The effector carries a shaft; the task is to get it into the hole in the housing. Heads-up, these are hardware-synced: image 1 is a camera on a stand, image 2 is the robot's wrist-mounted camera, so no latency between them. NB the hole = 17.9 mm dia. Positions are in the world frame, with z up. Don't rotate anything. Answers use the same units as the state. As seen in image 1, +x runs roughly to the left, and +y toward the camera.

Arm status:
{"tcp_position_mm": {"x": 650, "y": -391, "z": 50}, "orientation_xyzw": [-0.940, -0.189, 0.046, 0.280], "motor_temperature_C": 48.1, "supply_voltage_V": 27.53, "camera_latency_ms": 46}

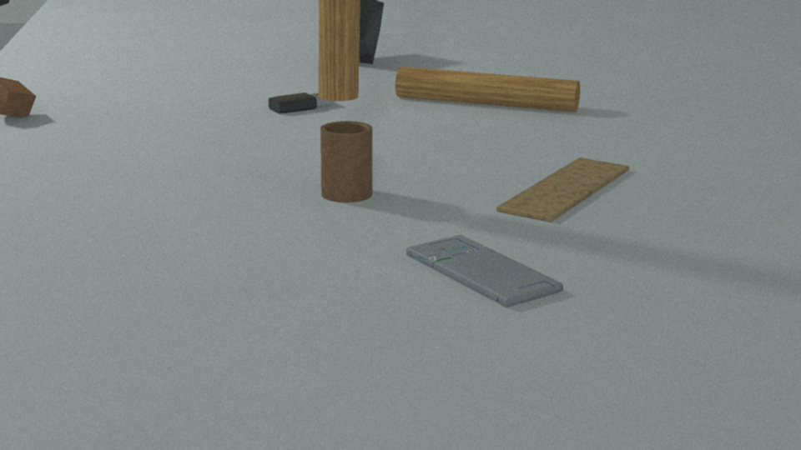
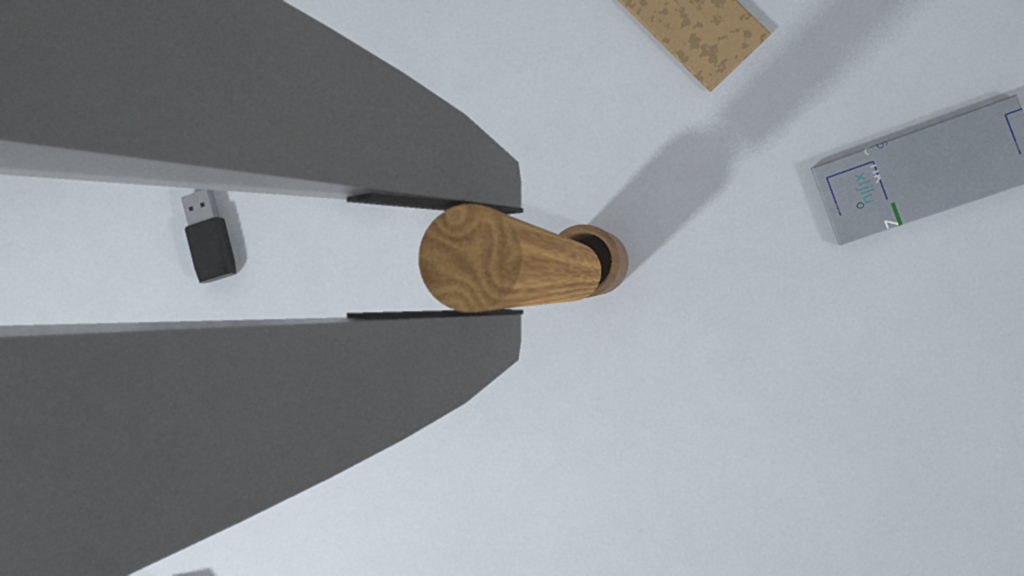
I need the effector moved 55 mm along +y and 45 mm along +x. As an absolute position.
{"x": 695, "y": -336, "z": 50}

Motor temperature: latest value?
48.1 C
